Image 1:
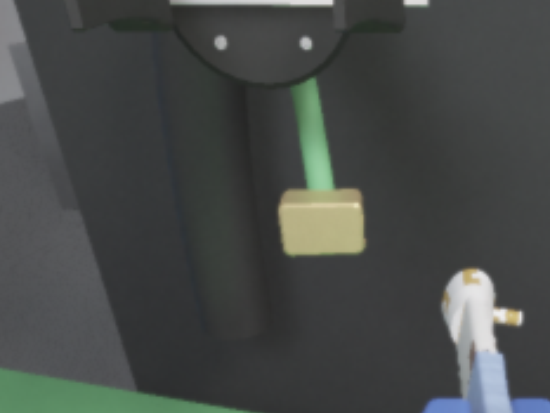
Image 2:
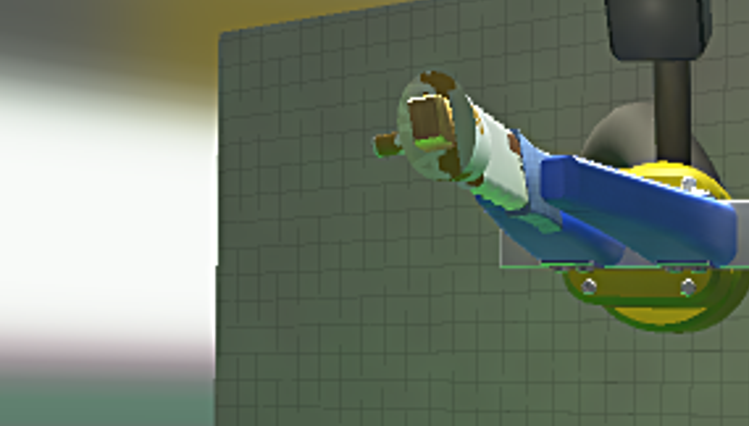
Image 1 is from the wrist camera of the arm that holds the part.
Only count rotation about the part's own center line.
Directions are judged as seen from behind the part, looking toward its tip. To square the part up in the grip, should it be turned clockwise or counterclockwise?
counterclockwise
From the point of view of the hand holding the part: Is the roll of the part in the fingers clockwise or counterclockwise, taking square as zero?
clockwise
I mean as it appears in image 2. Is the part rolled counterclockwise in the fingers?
yes
